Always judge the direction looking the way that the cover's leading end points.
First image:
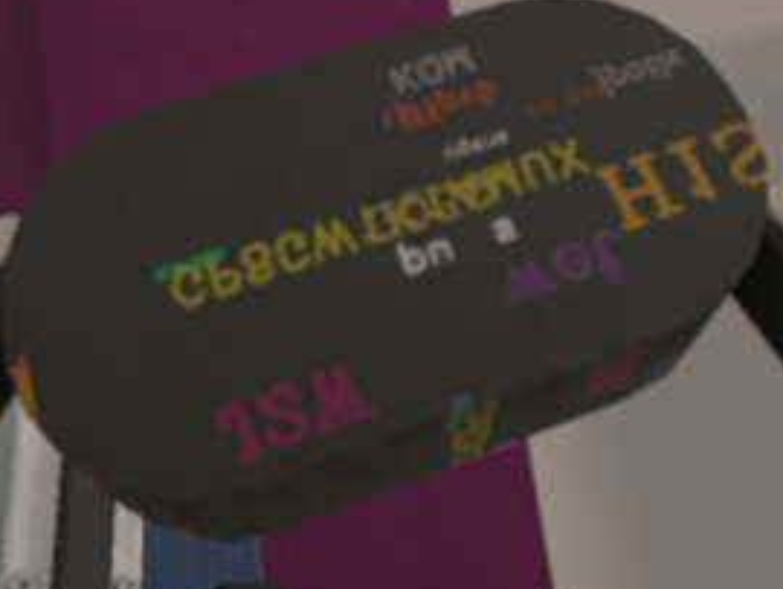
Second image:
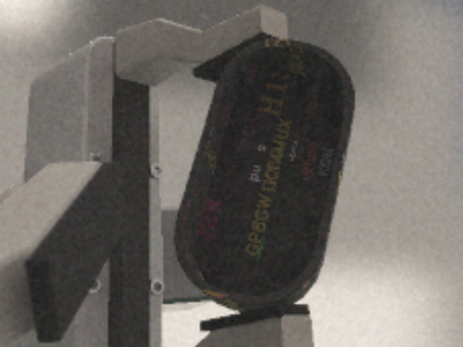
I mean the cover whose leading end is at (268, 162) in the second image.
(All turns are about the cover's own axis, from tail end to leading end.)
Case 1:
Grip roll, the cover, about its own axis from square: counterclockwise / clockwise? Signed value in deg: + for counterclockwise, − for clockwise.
+18
